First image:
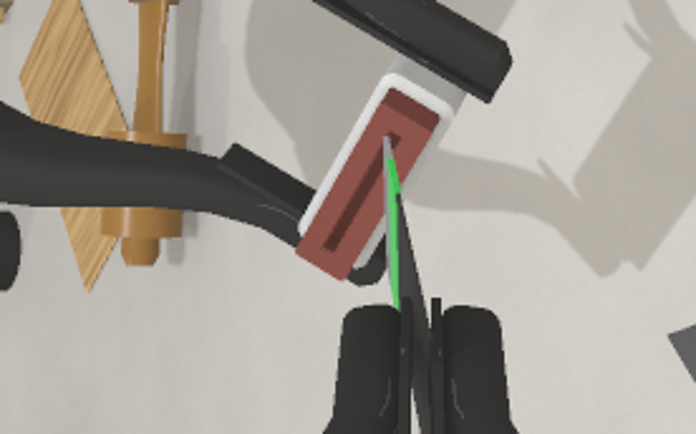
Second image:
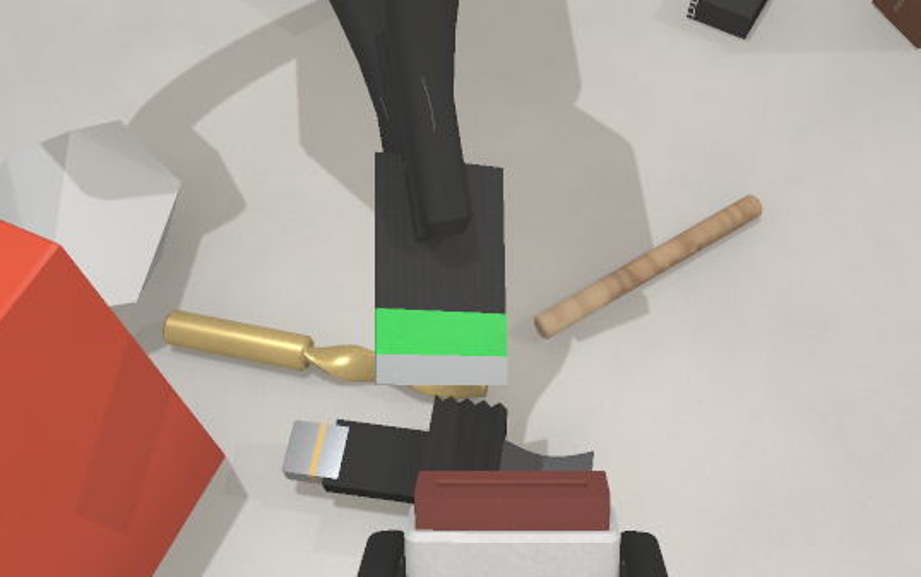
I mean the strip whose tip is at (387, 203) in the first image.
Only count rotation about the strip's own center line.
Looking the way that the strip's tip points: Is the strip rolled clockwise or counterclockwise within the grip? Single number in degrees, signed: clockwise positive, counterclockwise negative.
-1
